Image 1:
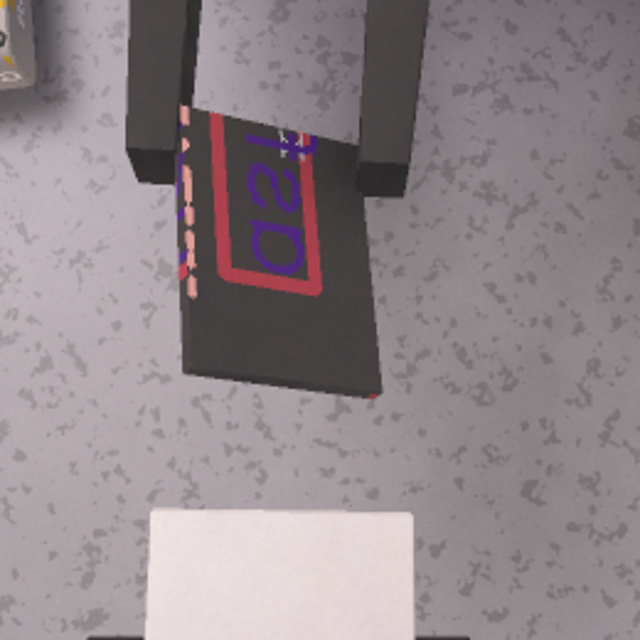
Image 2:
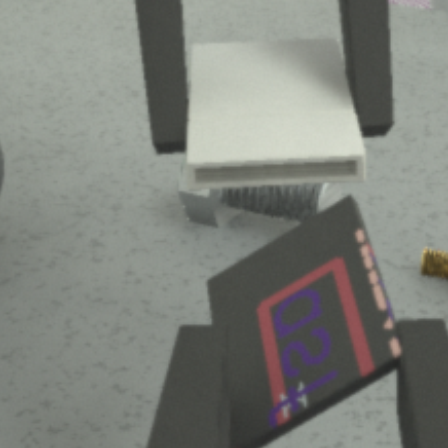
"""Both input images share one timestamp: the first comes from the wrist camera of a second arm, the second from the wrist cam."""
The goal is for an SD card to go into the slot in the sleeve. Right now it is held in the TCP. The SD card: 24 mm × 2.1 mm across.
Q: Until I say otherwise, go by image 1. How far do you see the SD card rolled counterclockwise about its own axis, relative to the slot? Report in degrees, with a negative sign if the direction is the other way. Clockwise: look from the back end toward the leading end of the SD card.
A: 31

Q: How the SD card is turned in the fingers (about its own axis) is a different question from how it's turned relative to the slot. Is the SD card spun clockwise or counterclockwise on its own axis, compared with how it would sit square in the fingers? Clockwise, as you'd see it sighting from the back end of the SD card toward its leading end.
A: Counterclockwise

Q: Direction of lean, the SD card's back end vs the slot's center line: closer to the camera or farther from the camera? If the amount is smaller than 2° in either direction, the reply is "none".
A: Farther

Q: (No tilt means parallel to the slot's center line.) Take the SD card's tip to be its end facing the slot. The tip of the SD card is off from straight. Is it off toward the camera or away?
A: toward

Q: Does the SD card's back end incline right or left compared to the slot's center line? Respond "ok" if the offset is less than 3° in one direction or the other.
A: Left

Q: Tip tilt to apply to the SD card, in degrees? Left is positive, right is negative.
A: +5°

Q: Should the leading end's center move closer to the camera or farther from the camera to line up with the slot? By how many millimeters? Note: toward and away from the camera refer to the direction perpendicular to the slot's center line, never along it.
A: Closer, 3 mm

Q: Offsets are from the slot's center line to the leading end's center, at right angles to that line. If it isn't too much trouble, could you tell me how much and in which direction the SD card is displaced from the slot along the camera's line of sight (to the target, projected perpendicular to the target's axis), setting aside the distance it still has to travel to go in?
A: 3 mm away from the camera

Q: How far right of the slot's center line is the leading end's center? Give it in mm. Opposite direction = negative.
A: 0
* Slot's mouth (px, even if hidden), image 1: (282, 513)
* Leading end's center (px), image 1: (285, 385)
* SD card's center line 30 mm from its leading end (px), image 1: (269, 143)
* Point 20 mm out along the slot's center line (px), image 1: (285, 328)
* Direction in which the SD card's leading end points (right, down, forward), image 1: [0.06, 0.91, -0.42]
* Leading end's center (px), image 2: (281, 241)
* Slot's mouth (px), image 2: (276, 172)
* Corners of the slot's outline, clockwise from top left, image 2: (194, 168), (357, 160), (357, 175), (195, 183)
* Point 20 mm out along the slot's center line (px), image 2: (283, 242)
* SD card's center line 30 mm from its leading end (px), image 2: (315, 396)
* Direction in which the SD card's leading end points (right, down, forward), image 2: [-0.15, -0.42, 0.90]
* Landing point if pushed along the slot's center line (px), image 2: (276, 190)
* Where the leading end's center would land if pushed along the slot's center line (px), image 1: (283, 518)
